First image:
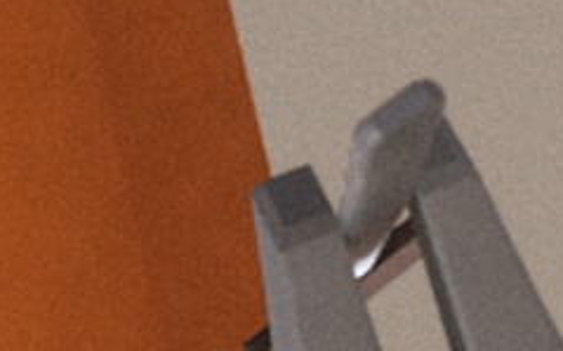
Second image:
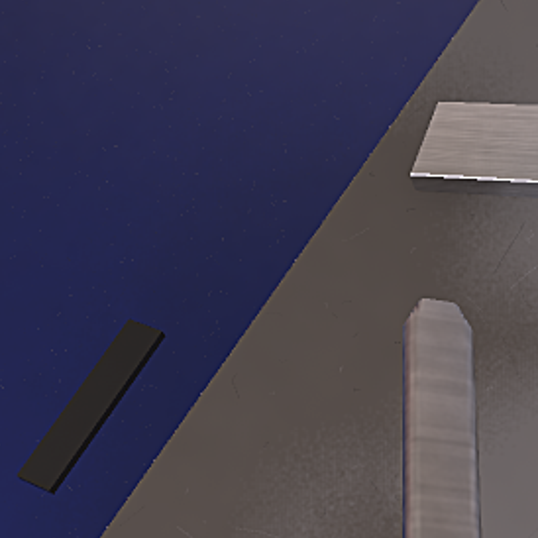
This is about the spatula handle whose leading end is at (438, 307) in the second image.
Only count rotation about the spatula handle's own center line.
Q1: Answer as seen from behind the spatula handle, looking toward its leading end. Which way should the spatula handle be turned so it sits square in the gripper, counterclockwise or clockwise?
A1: Counterclockwise

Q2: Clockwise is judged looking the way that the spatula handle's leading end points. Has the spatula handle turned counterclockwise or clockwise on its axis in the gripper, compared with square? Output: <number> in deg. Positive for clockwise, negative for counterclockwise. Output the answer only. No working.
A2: 16

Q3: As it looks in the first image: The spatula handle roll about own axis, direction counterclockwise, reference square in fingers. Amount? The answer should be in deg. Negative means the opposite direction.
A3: 16
